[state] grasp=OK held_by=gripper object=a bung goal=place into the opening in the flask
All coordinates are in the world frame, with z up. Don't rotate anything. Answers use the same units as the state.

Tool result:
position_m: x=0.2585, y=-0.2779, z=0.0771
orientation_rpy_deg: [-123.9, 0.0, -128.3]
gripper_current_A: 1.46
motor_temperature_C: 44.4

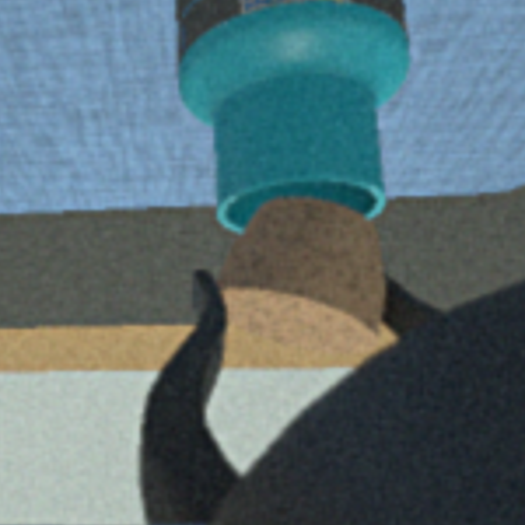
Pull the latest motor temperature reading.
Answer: 44.4 C
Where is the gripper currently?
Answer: x=0.2585, y=-0.2779, z=0.0771
